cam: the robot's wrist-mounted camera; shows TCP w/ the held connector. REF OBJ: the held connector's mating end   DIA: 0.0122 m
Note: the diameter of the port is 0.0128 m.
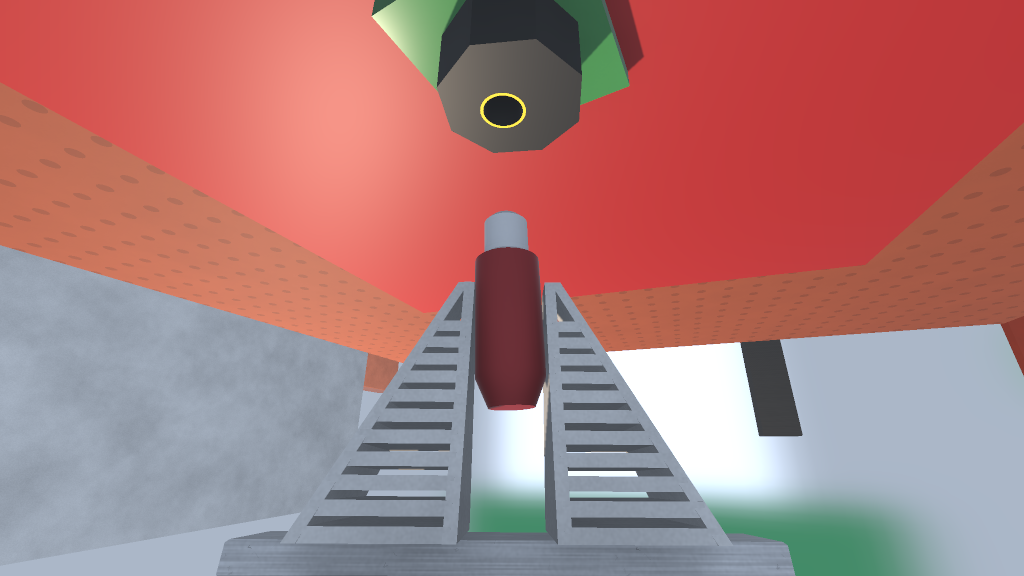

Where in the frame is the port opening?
(503, 111)
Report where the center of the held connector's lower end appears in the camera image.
(505, 219)
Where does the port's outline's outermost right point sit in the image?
(522, 111)
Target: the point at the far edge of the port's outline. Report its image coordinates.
(502, 125)
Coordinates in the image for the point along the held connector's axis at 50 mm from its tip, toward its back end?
(511, 397)
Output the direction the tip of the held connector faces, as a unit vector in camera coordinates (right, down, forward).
[-0.04, -0.92, 0.39]
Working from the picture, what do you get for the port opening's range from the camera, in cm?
14.2 cm
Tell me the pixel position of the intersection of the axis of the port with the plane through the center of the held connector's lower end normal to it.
(501, 219)
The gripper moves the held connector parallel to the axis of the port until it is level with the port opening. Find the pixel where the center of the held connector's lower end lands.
(506, 111)
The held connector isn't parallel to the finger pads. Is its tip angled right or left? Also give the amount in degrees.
Left, 2°
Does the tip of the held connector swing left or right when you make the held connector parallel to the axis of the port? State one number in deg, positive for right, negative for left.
2
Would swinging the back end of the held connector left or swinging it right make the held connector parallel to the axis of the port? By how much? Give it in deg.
Left, 2°
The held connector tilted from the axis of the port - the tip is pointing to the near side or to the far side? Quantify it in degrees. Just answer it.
Far side, 2°
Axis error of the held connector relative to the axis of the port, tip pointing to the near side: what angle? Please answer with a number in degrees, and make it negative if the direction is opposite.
-2
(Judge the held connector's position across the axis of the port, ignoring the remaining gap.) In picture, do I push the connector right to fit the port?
No
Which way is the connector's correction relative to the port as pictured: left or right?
Left
